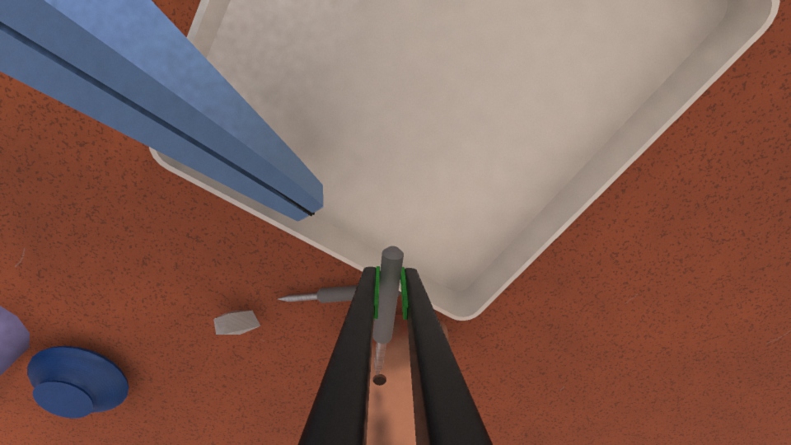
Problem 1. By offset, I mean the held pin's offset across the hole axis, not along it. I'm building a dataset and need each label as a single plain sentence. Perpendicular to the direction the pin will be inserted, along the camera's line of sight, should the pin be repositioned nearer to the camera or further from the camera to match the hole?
It should be repositioned further from the camera.

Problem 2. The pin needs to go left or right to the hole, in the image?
Right

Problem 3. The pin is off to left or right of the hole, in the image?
Left

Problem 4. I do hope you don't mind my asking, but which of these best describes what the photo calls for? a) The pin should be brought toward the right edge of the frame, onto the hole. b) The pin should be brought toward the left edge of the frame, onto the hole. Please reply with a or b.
a

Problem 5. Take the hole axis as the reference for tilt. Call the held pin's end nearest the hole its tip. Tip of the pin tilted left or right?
Left

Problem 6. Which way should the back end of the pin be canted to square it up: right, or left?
It should be canted left.

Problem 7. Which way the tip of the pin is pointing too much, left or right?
It points too much to the left.
